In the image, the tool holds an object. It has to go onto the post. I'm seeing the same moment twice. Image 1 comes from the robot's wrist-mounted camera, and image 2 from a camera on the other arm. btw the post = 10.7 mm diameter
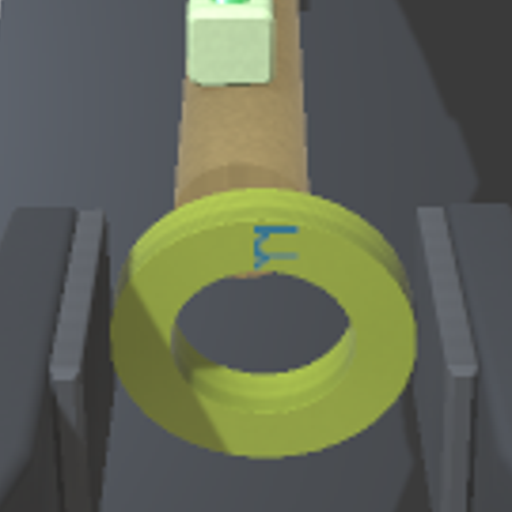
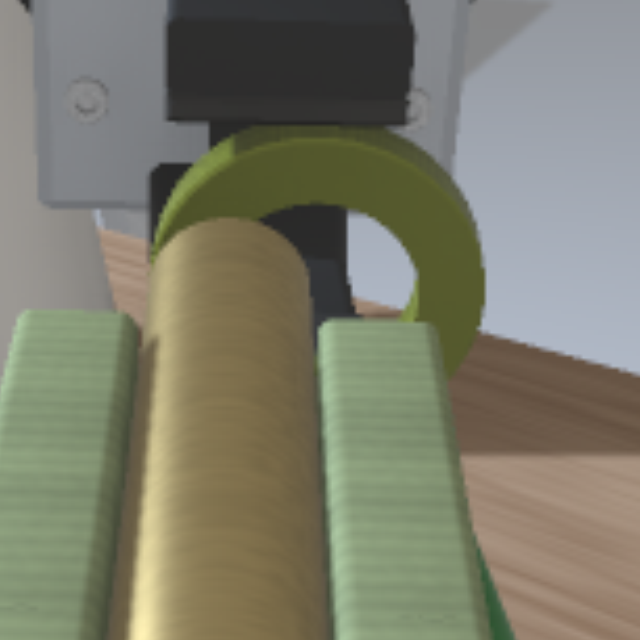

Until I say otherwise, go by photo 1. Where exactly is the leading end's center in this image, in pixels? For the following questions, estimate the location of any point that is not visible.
(262,306)
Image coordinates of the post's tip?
(241,221)
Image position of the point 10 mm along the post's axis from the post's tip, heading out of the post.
(240,306)
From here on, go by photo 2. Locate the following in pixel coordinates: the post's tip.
(229,291)
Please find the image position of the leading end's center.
(316,296)
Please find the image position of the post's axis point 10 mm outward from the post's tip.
(231,226)
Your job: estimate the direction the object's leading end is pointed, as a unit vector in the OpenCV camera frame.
[-0.04, 0.54, -0.84]
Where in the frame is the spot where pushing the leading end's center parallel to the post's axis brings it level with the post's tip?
(317,315)
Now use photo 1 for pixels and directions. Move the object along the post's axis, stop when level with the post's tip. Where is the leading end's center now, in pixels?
(262,283)
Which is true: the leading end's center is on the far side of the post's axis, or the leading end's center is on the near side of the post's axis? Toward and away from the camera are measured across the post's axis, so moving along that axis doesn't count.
far side
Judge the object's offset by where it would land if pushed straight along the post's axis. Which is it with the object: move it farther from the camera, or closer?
Move it closer to the camera, 5.9 mm.
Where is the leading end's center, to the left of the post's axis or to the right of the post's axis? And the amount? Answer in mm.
1.7 mm right
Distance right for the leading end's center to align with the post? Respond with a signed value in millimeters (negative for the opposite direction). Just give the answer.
-1.7
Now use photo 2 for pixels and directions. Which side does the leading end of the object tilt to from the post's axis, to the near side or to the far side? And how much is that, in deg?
0.3° to the far side
